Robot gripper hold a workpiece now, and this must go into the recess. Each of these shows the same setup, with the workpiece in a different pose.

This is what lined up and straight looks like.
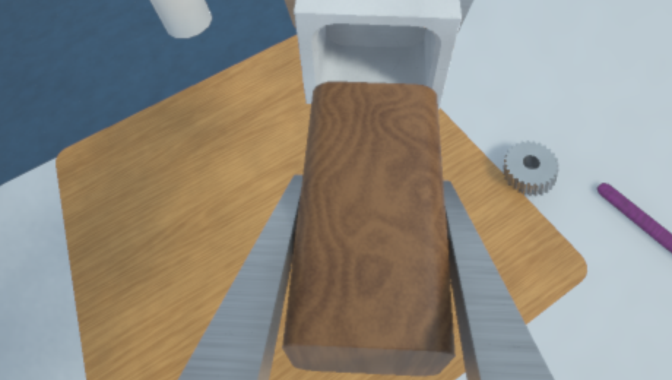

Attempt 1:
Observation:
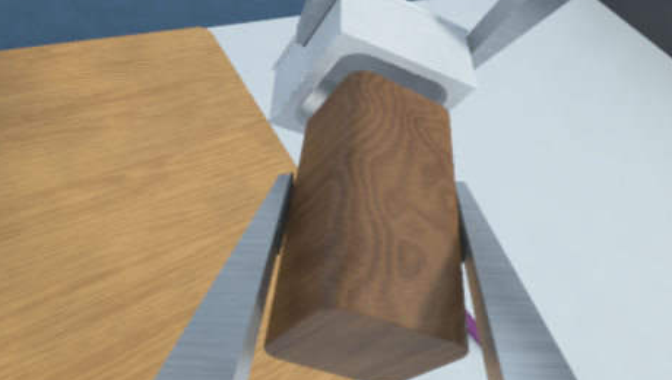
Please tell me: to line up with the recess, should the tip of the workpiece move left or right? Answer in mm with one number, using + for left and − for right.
2.3

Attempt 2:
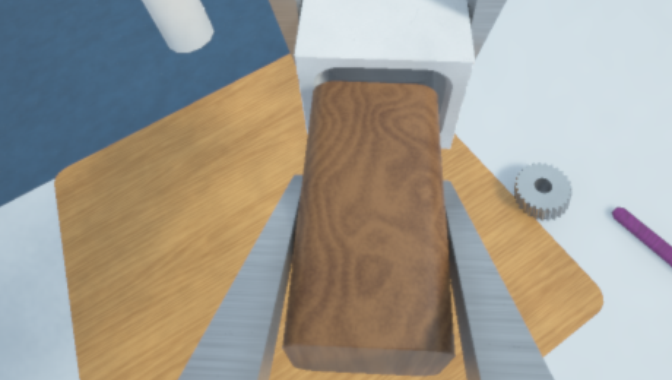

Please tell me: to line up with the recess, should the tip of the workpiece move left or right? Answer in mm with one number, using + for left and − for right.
-3.0

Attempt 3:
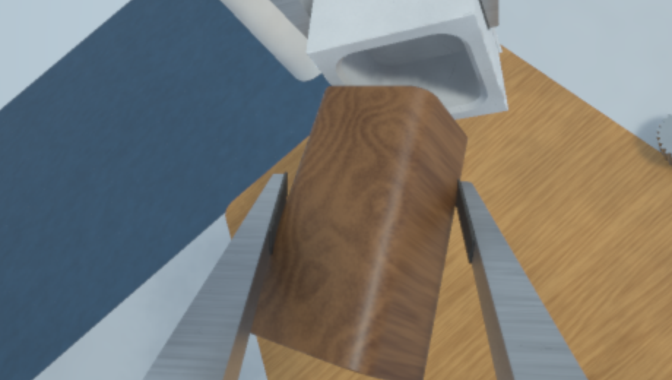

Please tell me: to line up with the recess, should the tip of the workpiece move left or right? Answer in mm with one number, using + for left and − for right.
-6.5

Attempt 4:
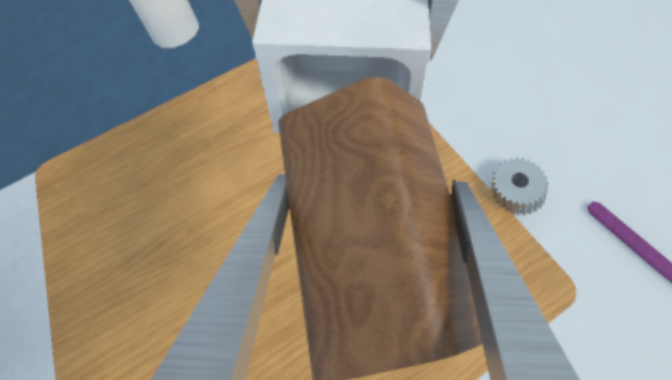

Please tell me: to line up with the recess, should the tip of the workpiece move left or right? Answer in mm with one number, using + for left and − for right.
4.5

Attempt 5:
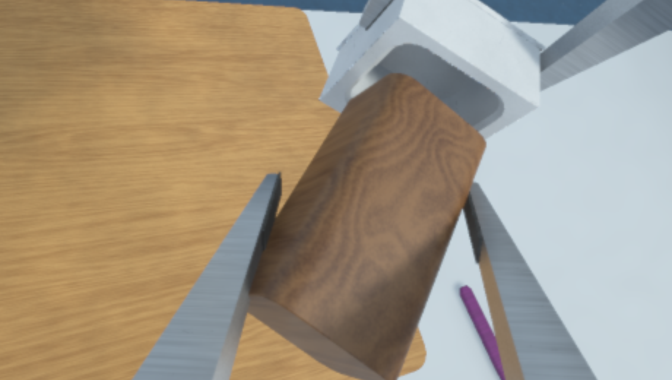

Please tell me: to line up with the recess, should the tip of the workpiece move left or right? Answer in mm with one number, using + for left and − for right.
-1.1

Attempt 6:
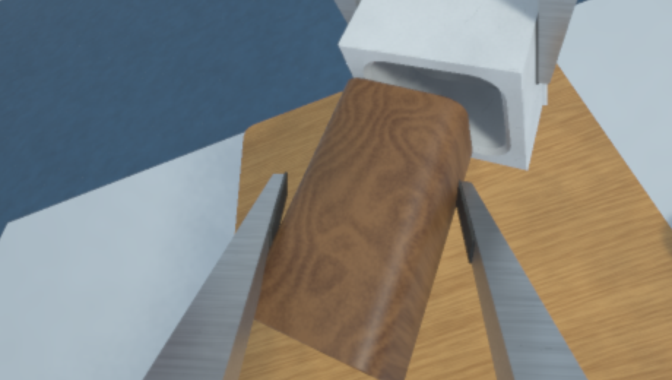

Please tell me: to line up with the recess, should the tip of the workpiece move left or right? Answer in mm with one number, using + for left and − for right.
-7.9
